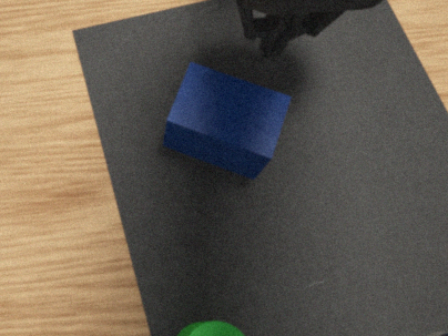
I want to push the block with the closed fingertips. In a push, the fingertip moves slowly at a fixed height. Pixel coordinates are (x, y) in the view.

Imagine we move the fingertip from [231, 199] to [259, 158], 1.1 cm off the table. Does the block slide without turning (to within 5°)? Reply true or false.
false
